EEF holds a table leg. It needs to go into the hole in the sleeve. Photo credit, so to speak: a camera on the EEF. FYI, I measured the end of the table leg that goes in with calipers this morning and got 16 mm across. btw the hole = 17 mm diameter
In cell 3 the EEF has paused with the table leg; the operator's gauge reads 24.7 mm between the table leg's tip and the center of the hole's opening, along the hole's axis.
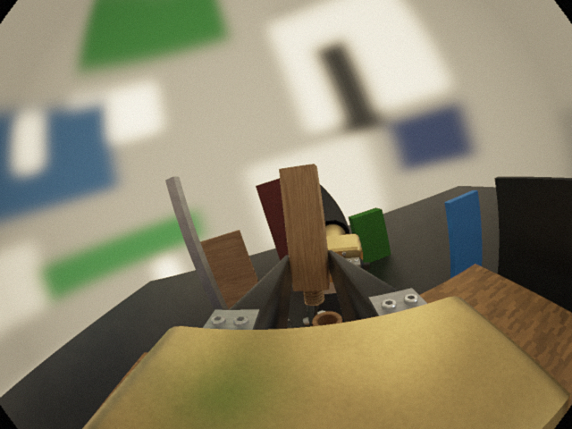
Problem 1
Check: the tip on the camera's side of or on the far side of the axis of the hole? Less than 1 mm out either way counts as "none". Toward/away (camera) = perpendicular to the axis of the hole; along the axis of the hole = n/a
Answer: Camera's side

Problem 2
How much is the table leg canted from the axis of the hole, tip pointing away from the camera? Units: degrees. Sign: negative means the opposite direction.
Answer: -3

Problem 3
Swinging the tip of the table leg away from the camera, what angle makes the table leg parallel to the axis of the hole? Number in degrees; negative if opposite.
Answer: 3

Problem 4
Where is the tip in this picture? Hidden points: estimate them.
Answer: (314, 300)

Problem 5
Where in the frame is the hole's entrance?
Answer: (327, 319)

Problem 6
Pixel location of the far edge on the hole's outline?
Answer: (326, 314)

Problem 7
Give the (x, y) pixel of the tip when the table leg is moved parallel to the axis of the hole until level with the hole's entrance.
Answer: (317, 324)

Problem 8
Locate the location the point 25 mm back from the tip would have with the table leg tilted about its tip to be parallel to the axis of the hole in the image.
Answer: (311, 272)

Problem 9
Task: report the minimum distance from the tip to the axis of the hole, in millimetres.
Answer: 10
